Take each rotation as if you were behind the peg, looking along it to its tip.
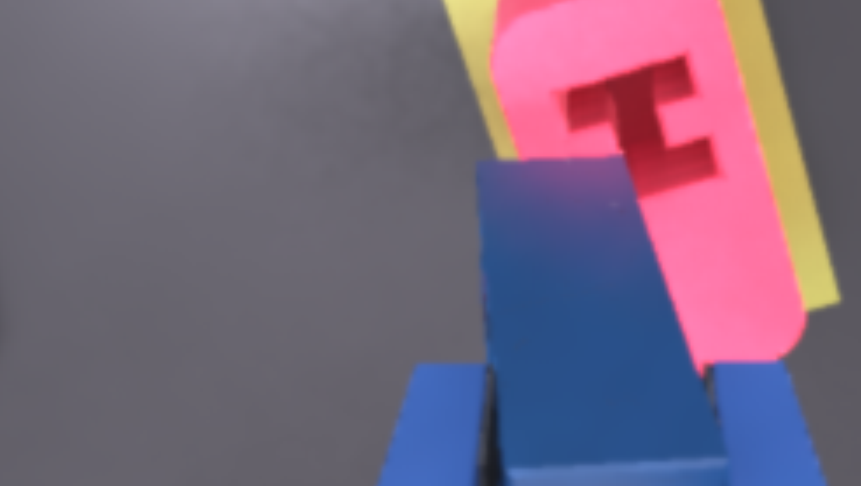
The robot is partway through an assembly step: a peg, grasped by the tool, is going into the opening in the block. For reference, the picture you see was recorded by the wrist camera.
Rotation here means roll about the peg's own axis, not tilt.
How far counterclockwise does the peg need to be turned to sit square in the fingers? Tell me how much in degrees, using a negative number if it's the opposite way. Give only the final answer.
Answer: 0
